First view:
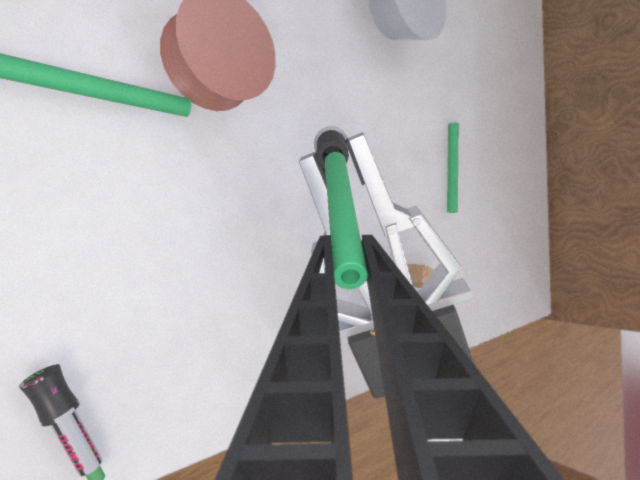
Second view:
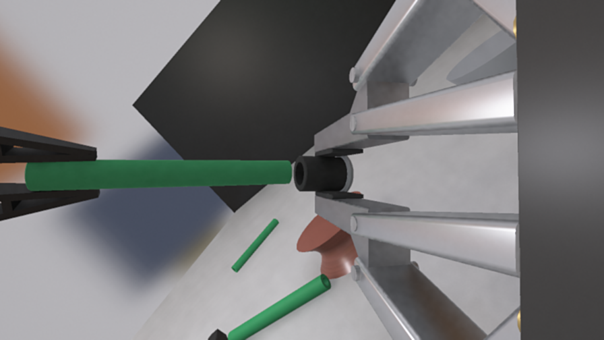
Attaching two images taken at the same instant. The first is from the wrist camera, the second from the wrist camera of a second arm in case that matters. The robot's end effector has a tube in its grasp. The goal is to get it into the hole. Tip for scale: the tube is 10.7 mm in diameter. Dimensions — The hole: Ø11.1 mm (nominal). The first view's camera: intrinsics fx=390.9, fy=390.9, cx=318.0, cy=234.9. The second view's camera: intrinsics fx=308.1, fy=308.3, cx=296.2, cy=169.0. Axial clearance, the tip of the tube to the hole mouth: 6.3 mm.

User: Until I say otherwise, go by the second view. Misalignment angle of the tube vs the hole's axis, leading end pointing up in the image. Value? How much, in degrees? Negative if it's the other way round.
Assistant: 1
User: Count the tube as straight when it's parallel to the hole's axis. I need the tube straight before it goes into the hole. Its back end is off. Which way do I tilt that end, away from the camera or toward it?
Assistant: Away from the camera.
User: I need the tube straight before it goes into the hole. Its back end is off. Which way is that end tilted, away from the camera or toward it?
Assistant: Toward the camera.
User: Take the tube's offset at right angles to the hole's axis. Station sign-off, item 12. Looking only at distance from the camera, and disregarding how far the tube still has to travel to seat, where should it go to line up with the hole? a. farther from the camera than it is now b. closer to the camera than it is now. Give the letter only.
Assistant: a
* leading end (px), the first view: (335, 162)
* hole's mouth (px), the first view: (332, 156)
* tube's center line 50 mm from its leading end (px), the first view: (341, 209)
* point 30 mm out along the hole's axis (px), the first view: (335, 176)
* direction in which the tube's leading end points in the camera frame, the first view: [-0.01, -0.54, 0.84]
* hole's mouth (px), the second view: (299, 173)
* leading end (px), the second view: (287, 172)
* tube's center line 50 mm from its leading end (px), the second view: (170, 173)
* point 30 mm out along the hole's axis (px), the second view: (235, 173)
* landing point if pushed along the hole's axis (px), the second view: (300, 172)
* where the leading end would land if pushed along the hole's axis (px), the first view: (334, 158)
